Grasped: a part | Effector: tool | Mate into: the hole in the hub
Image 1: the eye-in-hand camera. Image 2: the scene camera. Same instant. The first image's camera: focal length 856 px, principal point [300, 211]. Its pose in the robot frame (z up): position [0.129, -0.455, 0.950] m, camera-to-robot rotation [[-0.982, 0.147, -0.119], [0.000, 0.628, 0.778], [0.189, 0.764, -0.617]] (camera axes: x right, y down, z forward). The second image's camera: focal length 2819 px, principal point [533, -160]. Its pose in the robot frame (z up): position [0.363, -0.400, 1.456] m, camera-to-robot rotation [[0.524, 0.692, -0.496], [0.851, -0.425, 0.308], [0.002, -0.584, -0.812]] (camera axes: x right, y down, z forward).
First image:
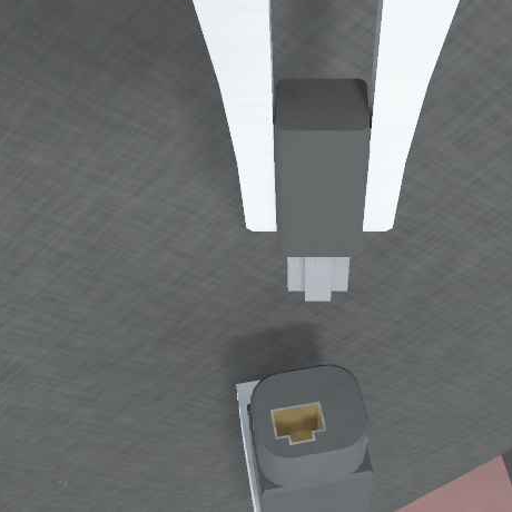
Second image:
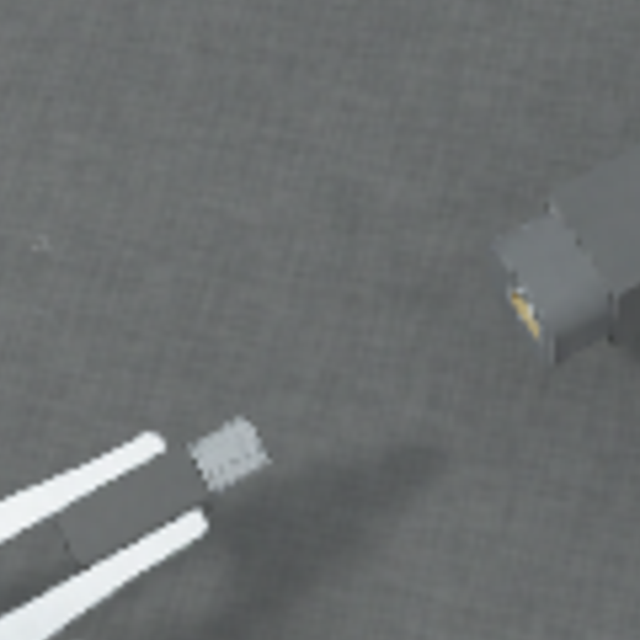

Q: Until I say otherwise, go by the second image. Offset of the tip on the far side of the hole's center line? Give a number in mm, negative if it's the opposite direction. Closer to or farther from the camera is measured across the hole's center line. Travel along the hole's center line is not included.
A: -1

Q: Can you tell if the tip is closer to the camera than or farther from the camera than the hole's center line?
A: Closer

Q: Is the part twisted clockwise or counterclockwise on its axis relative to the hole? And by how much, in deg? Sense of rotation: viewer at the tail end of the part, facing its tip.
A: Clockwise, 11°

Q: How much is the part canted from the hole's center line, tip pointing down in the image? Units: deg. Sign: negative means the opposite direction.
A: 0

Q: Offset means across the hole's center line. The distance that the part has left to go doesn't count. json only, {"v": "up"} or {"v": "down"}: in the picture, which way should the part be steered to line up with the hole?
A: {"v": "down"}

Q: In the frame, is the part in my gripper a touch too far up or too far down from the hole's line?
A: up
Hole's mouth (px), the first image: [298, 420]
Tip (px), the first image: [317, 278]
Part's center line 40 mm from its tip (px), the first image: [321, 138]
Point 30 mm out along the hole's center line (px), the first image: [297, 364]
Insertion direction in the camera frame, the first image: [0.00, 0.63, 0.78]
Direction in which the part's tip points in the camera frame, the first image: [0.00, 0.63, 0.78]
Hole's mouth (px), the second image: [525, 313]
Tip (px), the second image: [257, 441]
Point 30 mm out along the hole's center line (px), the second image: [414, 375]
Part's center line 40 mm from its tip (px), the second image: [98, 529]
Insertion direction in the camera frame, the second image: [0.85, -0.42, 0.31]
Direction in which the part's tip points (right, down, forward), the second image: [0.85, -0.42, 0.31]
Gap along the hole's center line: 69 mm
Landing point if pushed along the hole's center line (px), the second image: [517, 296]
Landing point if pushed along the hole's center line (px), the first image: [313, 428]
